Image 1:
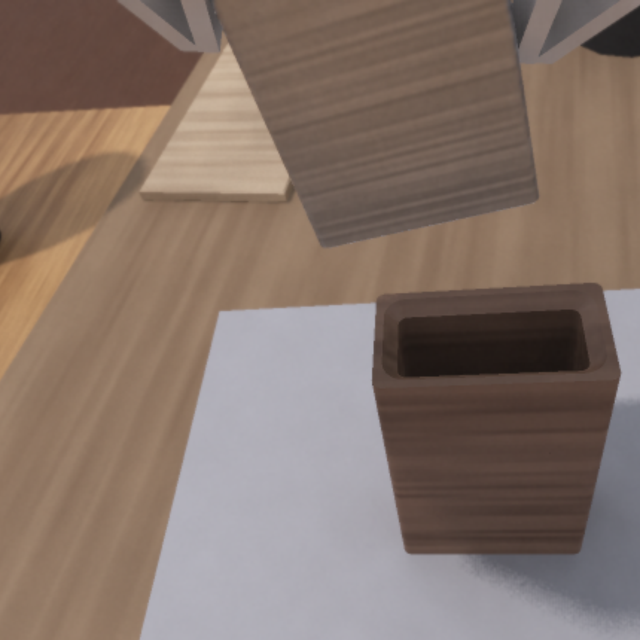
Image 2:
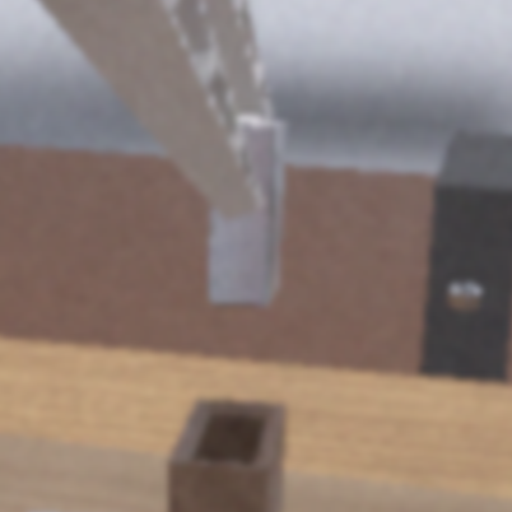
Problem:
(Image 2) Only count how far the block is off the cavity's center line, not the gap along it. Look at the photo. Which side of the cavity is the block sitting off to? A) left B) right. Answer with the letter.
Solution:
B
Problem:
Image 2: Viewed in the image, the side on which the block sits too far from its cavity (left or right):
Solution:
Right
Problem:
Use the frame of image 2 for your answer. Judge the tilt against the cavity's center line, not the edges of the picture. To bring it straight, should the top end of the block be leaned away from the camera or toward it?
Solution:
Lean it 9 degrees toward the camera.
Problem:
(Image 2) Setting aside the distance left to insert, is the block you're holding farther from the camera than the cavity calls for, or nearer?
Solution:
Farther
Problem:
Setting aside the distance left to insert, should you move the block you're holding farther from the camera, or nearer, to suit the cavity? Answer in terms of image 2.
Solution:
Nearer
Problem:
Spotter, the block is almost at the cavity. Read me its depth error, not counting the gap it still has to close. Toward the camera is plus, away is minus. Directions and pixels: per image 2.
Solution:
-7.5 mm
